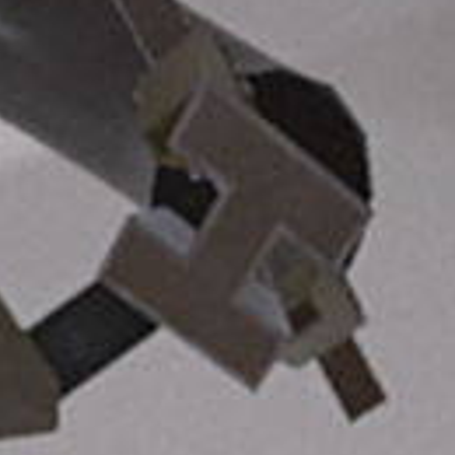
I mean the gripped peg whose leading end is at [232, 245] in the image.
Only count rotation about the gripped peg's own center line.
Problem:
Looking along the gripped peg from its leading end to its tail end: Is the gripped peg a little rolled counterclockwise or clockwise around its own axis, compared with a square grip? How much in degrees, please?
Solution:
Counterclockwise, 23°
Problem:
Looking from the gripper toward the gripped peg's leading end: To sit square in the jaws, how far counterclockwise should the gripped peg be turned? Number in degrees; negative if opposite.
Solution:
23
